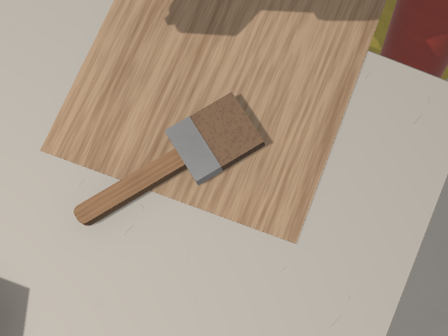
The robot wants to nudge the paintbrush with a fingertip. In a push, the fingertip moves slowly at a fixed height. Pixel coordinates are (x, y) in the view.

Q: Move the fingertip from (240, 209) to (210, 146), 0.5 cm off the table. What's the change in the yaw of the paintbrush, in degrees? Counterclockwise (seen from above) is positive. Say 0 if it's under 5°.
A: 14
